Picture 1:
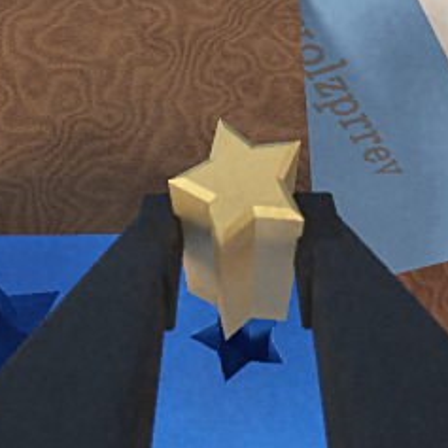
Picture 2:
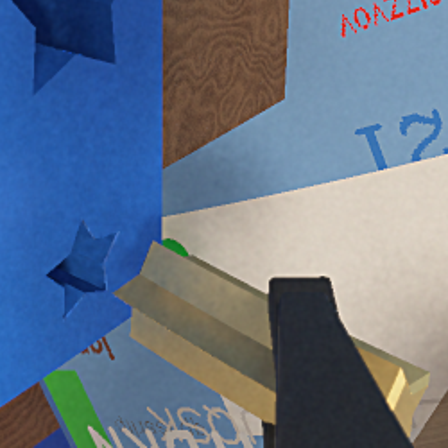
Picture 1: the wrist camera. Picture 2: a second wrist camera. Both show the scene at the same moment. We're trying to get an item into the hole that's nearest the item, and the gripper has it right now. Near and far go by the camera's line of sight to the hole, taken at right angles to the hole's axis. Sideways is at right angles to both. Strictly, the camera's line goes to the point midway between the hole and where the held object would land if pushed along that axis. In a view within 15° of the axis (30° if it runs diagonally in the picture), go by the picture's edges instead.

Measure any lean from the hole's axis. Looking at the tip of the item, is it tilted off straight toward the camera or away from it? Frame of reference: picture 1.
Away

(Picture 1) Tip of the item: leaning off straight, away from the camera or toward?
Away

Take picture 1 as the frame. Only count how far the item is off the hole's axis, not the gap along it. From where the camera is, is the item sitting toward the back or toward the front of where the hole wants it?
back
